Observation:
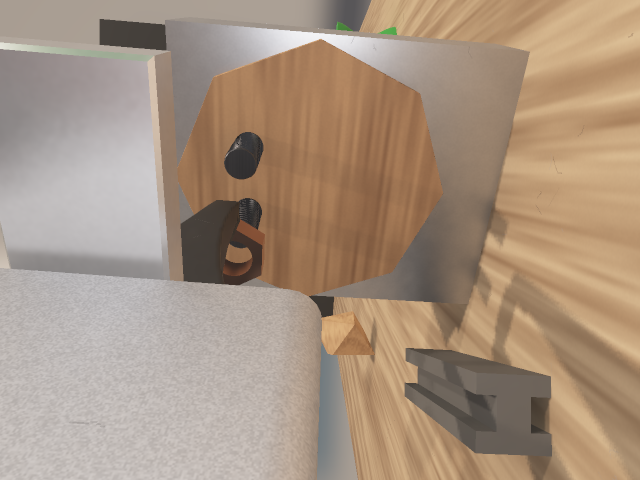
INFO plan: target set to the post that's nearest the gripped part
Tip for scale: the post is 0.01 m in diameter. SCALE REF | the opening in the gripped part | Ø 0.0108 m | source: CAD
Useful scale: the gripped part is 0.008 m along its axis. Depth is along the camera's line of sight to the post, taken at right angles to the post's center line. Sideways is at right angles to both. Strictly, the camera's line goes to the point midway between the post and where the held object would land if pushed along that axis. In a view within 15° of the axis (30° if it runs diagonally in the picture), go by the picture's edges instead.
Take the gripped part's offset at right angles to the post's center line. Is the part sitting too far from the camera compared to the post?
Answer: No
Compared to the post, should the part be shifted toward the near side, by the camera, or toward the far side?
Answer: Toward the far side, 1 mm.
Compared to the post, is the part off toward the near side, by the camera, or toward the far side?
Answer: Toward the near side, 1 mm.
